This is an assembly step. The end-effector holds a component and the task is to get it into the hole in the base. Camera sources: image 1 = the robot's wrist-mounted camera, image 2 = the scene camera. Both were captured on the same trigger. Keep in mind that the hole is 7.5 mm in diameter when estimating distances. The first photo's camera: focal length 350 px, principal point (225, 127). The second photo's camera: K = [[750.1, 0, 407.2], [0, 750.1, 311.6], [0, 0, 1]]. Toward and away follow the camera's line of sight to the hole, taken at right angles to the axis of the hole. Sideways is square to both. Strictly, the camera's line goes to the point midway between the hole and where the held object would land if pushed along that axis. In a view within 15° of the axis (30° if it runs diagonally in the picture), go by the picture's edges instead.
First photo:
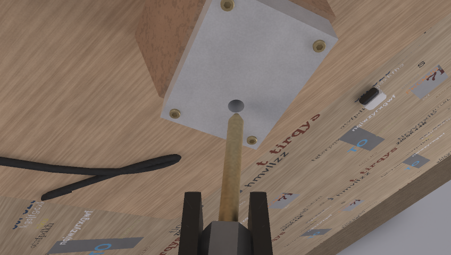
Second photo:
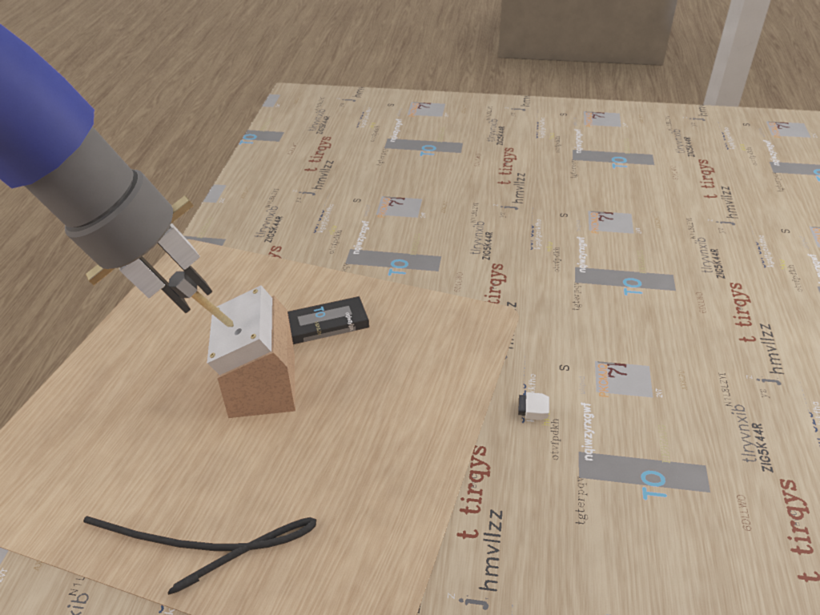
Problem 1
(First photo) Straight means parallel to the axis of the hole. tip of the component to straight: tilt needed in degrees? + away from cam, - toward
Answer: +6°
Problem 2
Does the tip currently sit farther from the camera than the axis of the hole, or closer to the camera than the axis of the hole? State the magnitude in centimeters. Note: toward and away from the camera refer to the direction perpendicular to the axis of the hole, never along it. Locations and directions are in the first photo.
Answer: 0.1 cm closer
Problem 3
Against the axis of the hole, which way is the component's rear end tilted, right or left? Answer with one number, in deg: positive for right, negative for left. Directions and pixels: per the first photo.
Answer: -5
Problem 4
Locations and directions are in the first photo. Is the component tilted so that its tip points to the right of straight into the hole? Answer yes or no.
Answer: yes
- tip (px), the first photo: (236, 115)
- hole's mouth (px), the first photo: (236, 106)
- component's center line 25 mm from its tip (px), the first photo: (232, 160)
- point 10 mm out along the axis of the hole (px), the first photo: (236, 120)
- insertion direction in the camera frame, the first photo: [0.00, -0.66, 0.75]
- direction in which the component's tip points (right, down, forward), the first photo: [0.08, -0.74, 0.67]
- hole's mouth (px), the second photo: (237, 331)
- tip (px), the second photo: (232, 325)
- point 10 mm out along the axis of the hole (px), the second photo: (230, 324)
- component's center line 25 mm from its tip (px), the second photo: (213, 310)
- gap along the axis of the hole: 0.7 cm
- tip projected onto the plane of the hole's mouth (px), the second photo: (237, 331)
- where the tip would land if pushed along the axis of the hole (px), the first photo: (236, 104)
